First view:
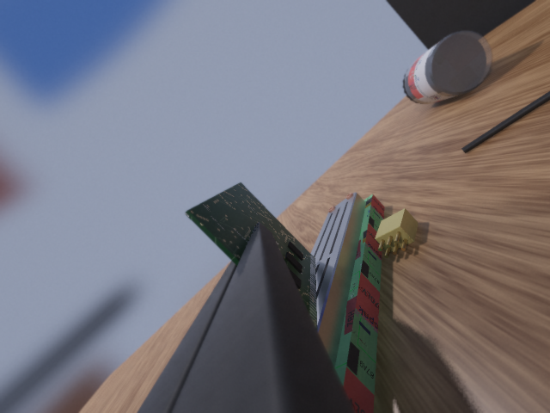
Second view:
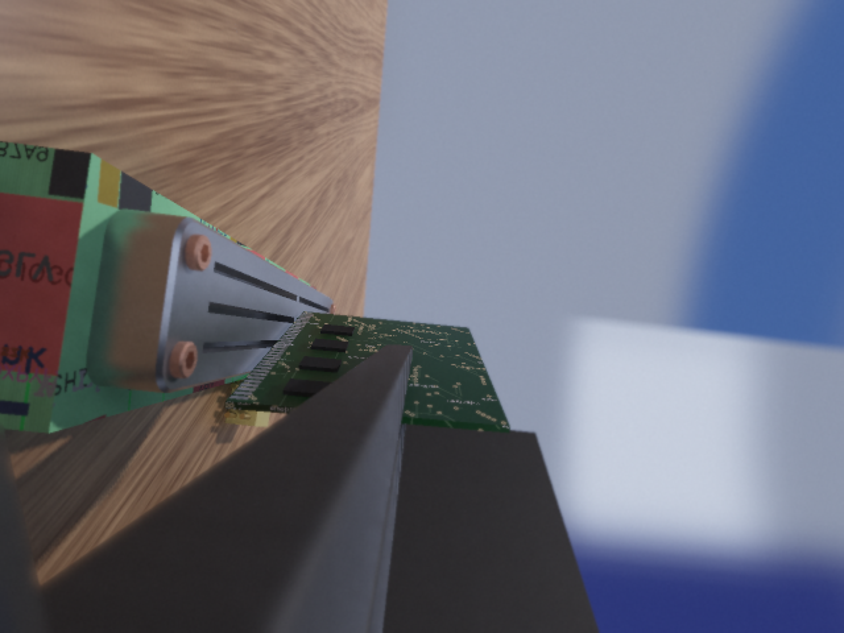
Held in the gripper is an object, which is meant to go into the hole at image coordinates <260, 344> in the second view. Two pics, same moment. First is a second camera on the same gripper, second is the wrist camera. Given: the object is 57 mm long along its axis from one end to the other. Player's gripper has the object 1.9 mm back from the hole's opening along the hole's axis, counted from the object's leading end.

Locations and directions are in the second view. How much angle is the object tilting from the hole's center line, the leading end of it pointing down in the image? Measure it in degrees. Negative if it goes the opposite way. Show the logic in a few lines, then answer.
Leading end at (274, 346)
50 mm back along its center line: (457, 364)
If it were straight, that would be at (457, 367)
The difference has a component of 3.0 px up in the image
At about 3.64 px/mm, that's 3.0 / 3.64 = 0.8 mm
Its rear end leans asin(0.8 / 50) = 1° that way, so its leading end points down in the image
=> 1
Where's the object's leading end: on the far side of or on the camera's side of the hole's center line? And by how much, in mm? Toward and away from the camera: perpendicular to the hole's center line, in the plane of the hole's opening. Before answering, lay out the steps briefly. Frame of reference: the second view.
The second view: leading end at (274, 346), hole at (260, 344)
The first view: leading end at (315, 289), hole at (313, 304)
Let g be the gap along the axis, d the offset away from the second view's camera, and s the offset downward in the second view
s ≈ 0.2 mm
In the second view it looks 3.7 mm out along the axis: 0.96 g + 0.28 d = 3.7
In the first view it looks 4.7 mm across the axis (right is positive): 0.67 d + 0.74 s = 4.7
Solving: g = 1.9 mm, d = 6.8 mm
=> 6.8 mm to the far side
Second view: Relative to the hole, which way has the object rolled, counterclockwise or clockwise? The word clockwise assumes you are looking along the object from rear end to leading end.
Counterclockwise
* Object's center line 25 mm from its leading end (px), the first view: (274, 248)
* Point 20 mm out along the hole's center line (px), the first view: (280, 269)
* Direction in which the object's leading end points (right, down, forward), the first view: [0.70, 0.71, 0.06]
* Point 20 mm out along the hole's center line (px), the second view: (338, 353)
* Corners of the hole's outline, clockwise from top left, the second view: (205, 342), (290, 339), (290, 345), (204, 353)
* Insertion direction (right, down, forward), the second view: [-0.99, -0.12, -0.05]
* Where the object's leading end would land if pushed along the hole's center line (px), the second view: (267, 346)
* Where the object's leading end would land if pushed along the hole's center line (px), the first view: (318, 292)
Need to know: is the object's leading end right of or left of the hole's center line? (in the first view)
Right
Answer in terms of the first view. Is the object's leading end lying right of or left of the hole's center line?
Right
